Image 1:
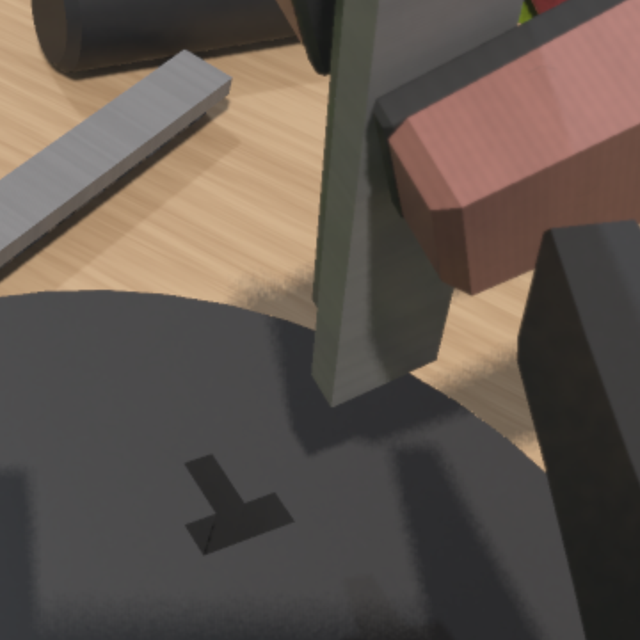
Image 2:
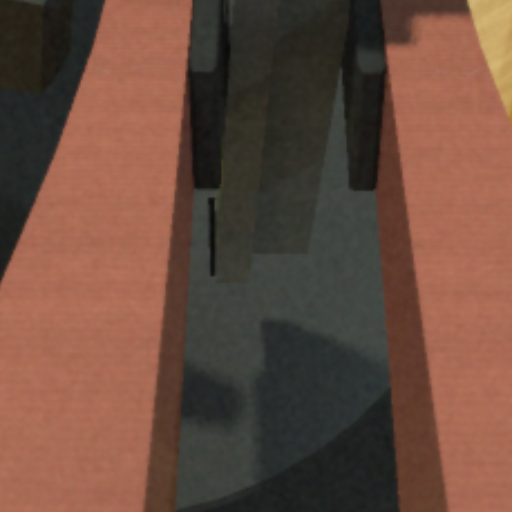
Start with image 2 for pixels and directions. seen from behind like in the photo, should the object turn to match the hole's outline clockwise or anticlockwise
anticlockwise

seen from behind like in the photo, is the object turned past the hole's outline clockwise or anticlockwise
clockwise

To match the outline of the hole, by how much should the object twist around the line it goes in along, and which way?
Anticlockwise, 2°.

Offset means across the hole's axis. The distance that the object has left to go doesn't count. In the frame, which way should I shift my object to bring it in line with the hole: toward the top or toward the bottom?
top

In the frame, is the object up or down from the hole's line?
It's down from the line in the frame.

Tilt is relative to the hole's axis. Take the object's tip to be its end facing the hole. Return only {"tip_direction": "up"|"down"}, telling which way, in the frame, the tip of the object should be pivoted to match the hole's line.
{"tip_direction": "up"}

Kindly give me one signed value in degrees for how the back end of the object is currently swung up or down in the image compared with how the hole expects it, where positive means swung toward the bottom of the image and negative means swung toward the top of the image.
-15°

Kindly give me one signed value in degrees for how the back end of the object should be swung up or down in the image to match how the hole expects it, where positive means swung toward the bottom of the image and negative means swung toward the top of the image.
+15°

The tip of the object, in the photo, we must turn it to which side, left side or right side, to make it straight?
left

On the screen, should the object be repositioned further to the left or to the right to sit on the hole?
It should be repositioned further to the right.
